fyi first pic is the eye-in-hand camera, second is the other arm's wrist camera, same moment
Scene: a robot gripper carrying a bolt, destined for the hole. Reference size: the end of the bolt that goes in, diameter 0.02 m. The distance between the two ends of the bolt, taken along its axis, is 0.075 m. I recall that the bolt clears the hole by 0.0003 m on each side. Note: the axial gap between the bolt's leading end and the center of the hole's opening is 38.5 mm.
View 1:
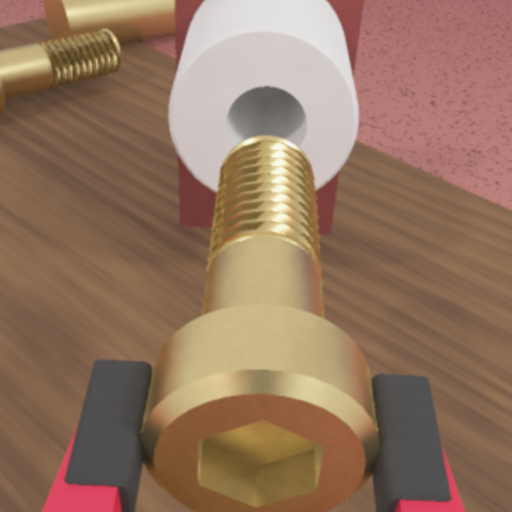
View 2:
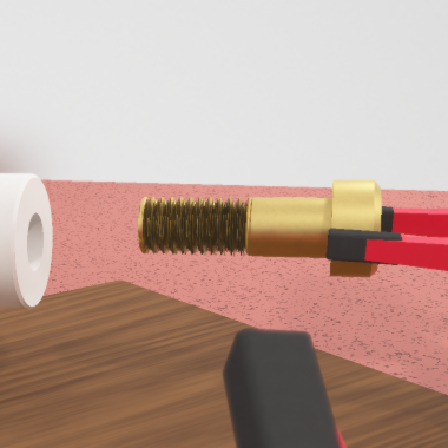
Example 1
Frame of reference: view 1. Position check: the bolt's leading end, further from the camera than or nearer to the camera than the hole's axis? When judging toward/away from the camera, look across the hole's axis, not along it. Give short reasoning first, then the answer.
View 1: tip at (266, 177), hole at (266, 125)
View 2: tip at (142, 225), hole at (35, 241)
Let g be the gap along the axis, d the offset away from view 1's camera, and s the offset to the right in view 1
s ≈ 0.3 mm
In view 1 it looks 10.3 mm out along the axis: 0.42 g + 0.91 d = 10.3
In view 2 it looks 36.4 mm out along the axis: 0.96 g + 0.08 d + 0.28 s = 36.4
Solving: g = 38.4 mm, d = -6.4 mm
Answer: nearer

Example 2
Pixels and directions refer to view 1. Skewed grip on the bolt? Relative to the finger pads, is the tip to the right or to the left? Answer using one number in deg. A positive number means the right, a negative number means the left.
0
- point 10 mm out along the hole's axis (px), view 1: (266, 143)
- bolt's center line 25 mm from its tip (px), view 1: (264, 246)
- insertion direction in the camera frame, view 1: [0.01, -0.67, 0.74]
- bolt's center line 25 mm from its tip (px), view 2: (217, 226)
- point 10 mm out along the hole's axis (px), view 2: (62, 242)
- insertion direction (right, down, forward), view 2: [-0.95, -0.03, 0.32]
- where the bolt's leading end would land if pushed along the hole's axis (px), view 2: (34, 223)
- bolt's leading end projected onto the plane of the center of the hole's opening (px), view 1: (268, 100)
